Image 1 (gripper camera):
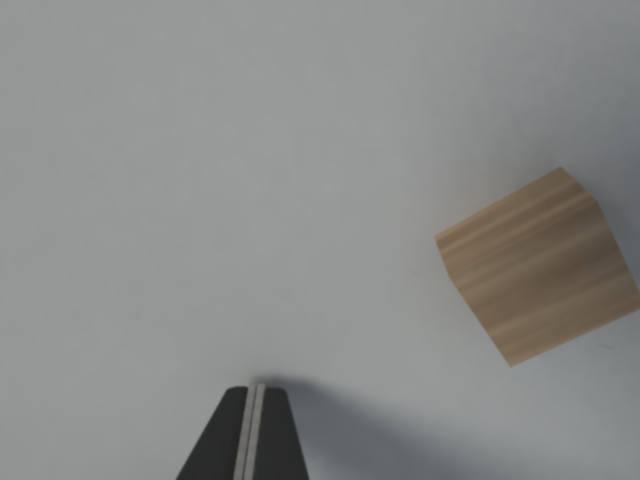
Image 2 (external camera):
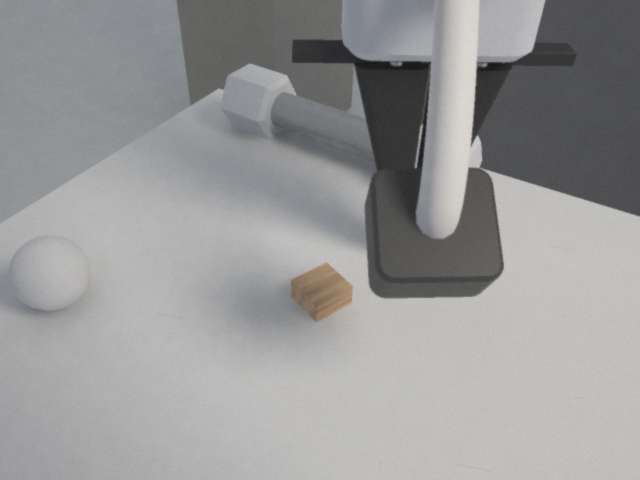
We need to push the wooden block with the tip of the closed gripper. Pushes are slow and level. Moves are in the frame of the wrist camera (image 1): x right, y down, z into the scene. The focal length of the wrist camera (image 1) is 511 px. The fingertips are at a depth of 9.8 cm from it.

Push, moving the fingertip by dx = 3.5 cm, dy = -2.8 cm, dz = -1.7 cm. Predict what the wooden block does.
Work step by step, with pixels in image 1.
The push goes from [258, 403] to [467, 259].
In image 1, it goes mostly right.
The center of mass is at [534, 269]. Projected to the push's height, it's at [531, 264].
The push's line passes above the center of mass.
Pushing right, above the center of mass, turns it clockwise.
Answer: It slides, and turns clockwise by about 30° (seen from above).
